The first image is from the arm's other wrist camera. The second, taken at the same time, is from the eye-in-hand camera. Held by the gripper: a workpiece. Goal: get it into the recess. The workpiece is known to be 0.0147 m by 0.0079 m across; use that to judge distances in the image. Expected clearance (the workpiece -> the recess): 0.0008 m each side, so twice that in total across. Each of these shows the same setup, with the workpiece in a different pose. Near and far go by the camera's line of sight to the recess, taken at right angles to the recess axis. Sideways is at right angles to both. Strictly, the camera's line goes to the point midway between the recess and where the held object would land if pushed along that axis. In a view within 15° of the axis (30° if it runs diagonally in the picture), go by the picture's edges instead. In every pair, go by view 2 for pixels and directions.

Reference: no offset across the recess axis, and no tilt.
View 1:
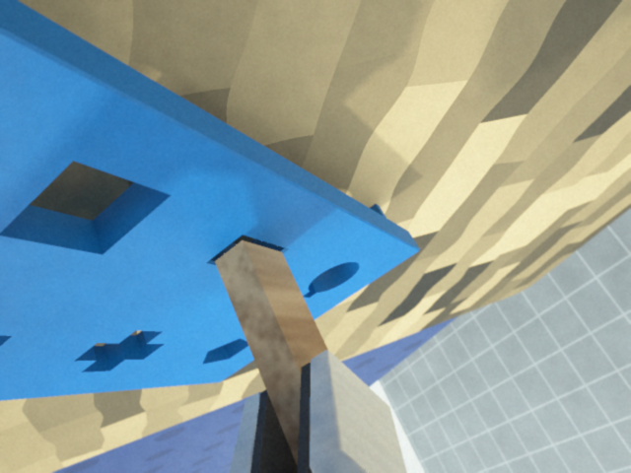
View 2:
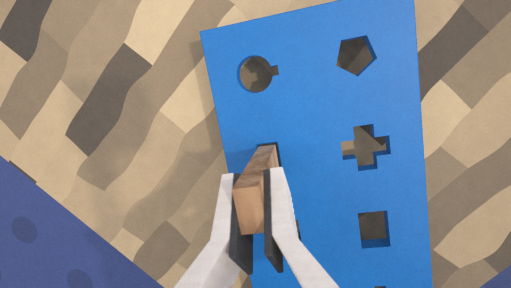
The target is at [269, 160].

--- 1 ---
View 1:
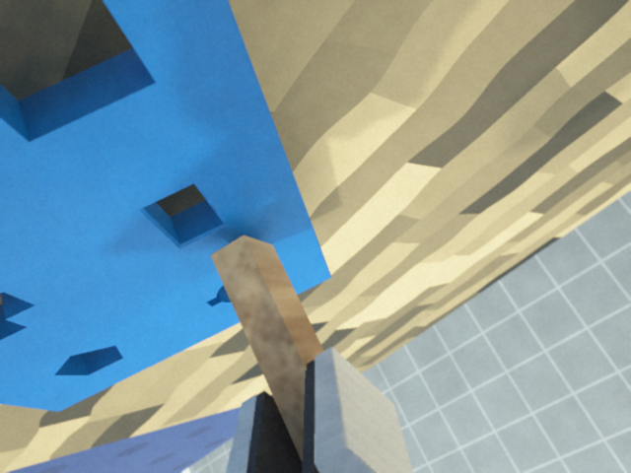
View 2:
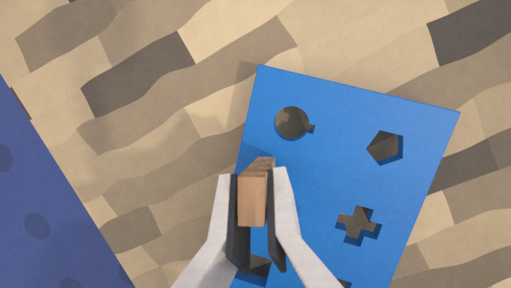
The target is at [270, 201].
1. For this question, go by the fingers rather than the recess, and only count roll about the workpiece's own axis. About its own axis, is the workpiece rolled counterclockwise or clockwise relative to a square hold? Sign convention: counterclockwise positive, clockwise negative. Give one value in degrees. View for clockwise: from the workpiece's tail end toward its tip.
-8.6

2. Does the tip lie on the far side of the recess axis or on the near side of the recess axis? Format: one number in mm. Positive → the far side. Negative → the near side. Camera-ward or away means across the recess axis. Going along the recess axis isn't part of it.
-15.0

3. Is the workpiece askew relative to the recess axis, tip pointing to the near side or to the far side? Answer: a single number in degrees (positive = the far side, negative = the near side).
+9.3

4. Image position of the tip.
[266, 172]

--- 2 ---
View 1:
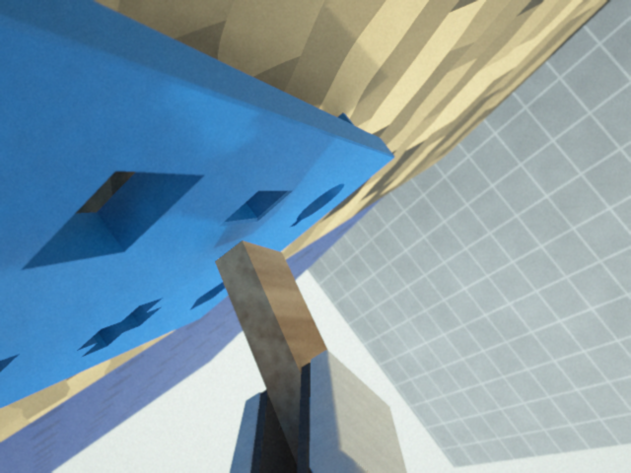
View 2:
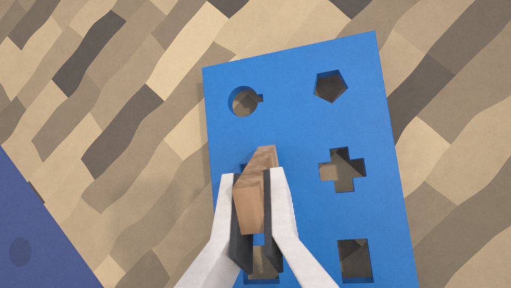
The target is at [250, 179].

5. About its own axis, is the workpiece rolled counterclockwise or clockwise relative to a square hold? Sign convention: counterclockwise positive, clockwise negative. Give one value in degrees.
0.0

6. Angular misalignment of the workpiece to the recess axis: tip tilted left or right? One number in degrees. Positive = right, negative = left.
-5.1

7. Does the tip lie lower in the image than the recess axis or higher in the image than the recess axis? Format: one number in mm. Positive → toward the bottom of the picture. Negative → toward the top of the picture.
-9.0

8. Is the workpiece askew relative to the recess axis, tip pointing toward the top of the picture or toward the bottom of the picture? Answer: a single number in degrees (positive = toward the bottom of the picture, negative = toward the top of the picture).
-19.2

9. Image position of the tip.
[269, 160]

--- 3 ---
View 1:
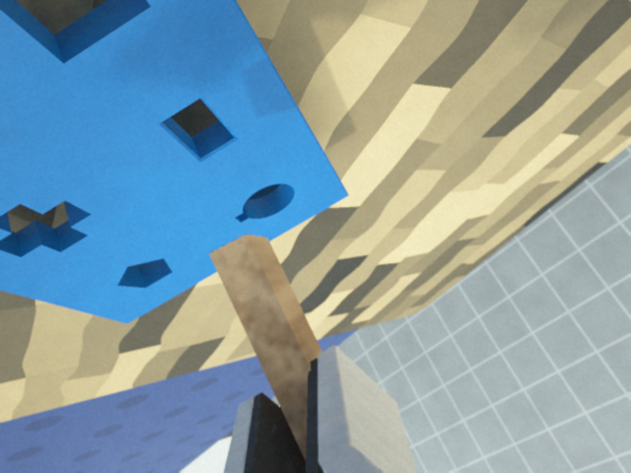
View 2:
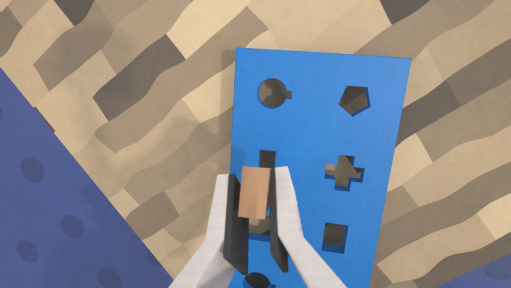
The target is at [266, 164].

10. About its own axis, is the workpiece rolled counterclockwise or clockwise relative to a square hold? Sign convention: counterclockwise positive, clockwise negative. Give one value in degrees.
-12.3

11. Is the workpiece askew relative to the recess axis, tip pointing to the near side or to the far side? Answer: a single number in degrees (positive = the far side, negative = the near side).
+18.4

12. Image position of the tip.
[263, 183]

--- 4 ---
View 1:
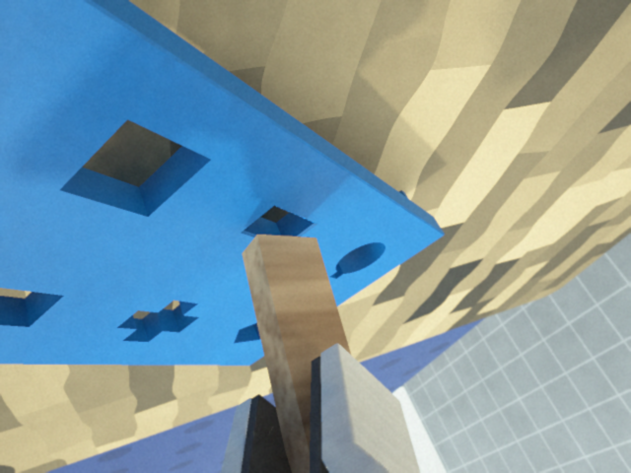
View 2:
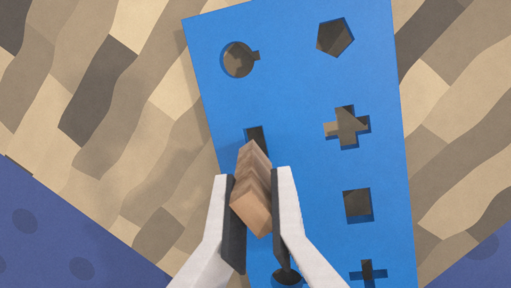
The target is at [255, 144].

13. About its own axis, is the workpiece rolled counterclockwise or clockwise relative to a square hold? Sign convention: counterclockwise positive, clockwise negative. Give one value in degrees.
+25.7

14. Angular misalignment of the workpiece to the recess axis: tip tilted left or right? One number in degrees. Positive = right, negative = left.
-7.9

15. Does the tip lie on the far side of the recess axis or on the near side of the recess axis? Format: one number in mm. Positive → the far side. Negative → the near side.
+3.3

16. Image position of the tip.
[255, 155]

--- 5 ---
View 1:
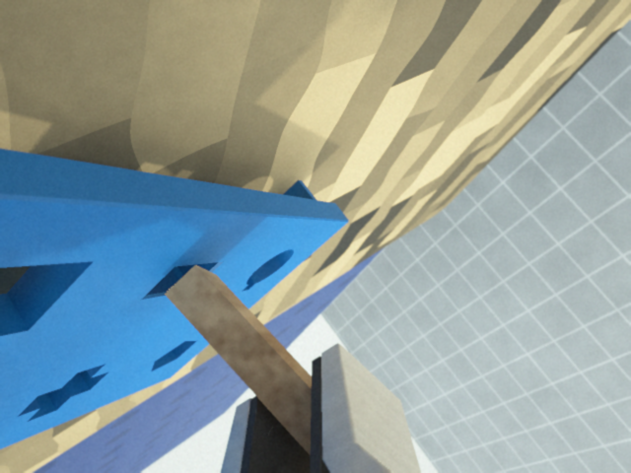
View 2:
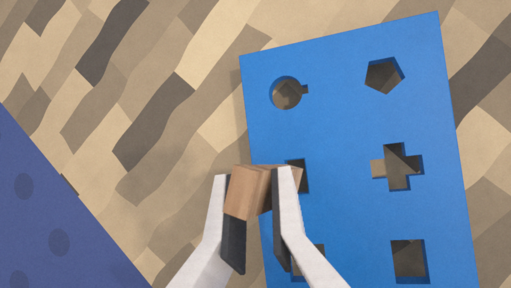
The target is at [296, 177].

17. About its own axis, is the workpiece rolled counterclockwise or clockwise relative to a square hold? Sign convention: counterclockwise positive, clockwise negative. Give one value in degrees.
-21.9

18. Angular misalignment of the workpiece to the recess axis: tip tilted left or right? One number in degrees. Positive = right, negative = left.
+6.9

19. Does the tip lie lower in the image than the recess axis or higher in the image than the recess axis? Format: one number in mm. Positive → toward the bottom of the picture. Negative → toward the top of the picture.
+2.1

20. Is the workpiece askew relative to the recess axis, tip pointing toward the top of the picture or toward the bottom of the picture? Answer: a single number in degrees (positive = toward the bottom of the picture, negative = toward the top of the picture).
+3.3

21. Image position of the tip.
[291, 182]
